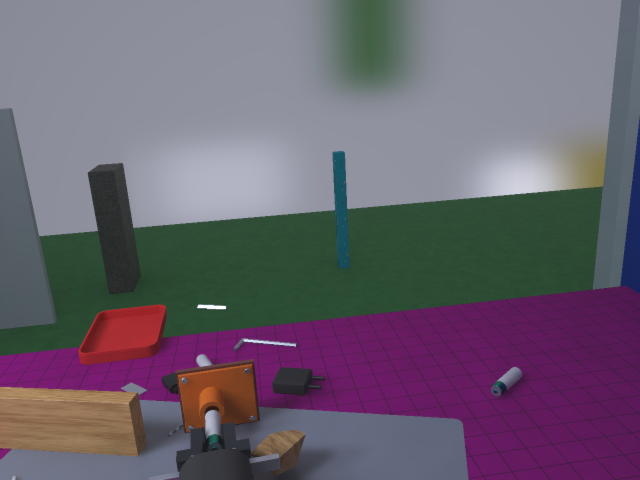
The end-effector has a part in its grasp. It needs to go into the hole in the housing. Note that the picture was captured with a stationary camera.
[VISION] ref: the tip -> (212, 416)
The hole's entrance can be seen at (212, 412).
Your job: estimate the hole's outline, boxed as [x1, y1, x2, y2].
[204, 405, 219, 418]

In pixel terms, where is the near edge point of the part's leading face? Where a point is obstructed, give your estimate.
(212, 409)

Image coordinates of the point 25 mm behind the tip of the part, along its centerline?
(213, 431)

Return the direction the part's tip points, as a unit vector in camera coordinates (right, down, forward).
[-0.21, -0.29, 0.93]

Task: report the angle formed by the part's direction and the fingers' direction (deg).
0

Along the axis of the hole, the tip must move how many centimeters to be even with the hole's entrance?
0.8 cm

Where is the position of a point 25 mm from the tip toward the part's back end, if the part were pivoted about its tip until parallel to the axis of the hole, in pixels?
(213, 431)

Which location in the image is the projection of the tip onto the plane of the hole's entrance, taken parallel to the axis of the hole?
(212, 411)

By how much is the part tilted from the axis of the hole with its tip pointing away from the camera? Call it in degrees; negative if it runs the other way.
0
